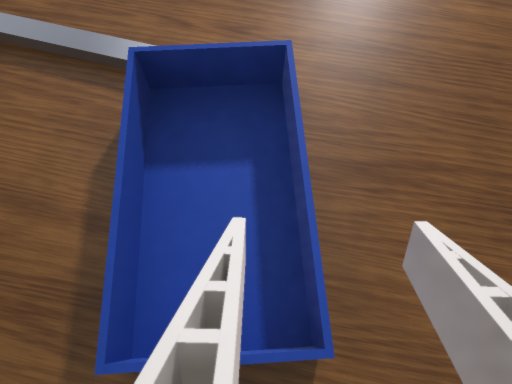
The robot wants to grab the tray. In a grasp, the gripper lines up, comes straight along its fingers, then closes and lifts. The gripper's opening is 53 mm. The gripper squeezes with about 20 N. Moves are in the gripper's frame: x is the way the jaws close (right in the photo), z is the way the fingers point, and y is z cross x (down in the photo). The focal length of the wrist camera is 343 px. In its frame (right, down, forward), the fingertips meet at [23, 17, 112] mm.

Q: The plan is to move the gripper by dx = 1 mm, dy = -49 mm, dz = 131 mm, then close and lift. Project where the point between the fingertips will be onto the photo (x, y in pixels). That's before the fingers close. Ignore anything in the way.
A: [300, 45]

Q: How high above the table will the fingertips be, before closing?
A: 59 mm

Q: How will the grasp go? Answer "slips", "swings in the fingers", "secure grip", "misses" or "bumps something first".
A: misses

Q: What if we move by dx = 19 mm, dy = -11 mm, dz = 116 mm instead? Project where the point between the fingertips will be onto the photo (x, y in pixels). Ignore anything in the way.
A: [327, 116]

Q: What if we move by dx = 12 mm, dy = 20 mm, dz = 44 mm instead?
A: [331, 222]

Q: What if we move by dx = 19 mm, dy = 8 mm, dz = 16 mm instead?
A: [366, 236]

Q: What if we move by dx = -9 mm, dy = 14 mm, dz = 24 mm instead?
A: [291, 234]
